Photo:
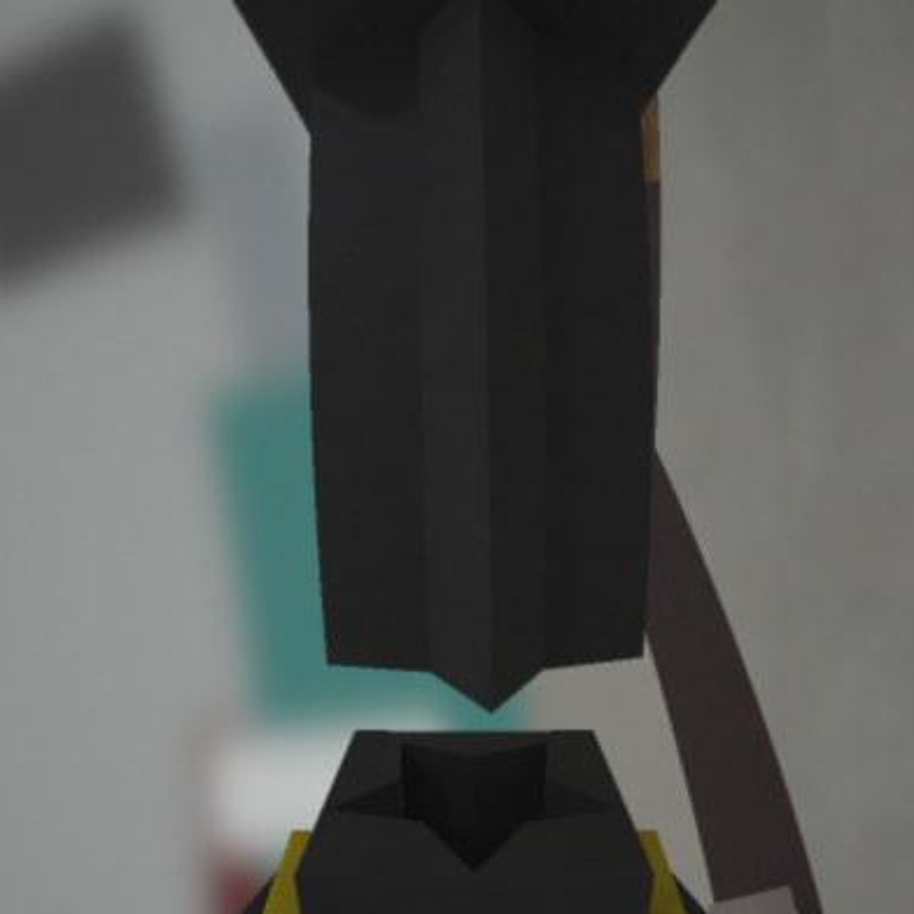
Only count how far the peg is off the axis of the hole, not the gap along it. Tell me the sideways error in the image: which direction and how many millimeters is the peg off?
Right, 1.4 mm
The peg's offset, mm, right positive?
1.4 mm
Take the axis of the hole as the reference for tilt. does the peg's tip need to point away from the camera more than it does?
no
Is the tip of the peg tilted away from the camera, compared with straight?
Yes
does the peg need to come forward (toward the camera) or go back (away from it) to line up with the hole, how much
back, 2.3 mm
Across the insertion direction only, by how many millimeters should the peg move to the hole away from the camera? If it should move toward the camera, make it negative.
+2.3 mm
